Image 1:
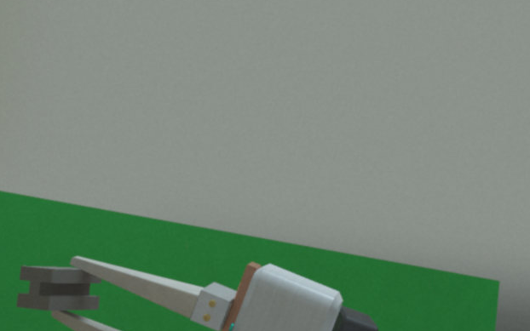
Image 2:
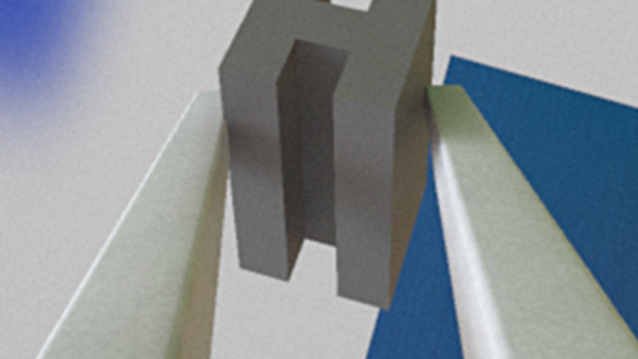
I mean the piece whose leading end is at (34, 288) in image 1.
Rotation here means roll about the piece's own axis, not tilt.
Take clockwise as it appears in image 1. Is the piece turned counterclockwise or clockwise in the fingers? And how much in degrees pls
Counterclockwise, 19°
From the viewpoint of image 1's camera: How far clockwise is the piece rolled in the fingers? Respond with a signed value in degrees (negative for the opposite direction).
-19
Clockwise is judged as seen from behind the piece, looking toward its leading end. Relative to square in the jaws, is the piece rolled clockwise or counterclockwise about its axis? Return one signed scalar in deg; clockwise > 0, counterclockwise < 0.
19
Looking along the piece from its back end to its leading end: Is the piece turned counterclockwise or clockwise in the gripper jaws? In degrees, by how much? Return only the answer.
Clockwise, 19°
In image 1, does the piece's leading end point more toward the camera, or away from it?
Toward
